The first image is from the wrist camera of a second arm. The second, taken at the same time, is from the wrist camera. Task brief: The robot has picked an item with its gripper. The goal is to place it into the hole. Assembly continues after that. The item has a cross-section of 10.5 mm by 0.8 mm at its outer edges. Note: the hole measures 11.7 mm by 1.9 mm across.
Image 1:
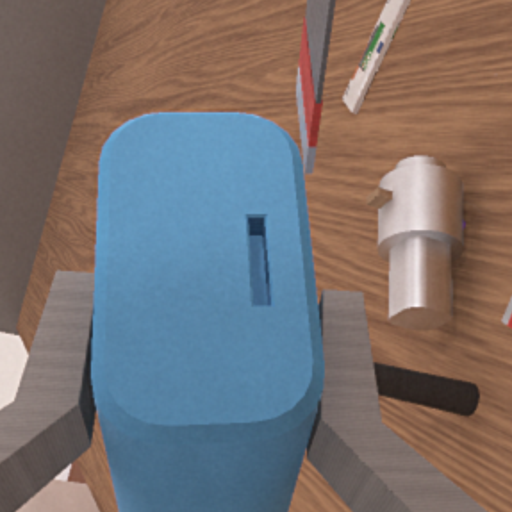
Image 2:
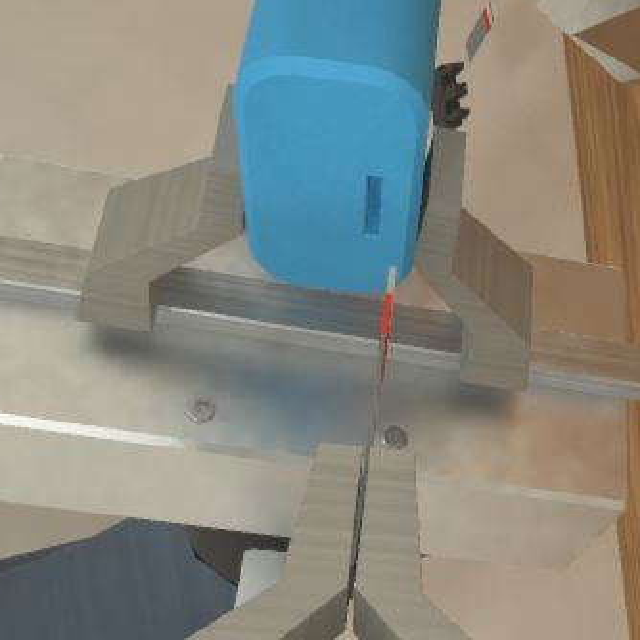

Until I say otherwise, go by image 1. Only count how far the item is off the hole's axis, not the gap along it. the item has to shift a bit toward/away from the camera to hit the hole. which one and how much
toward, 4.6 mm
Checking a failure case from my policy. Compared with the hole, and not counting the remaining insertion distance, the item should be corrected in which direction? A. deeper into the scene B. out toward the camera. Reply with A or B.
B
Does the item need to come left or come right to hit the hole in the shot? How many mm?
Left, 2.8 mm
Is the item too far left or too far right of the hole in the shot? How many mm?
Right, 2.8 mm
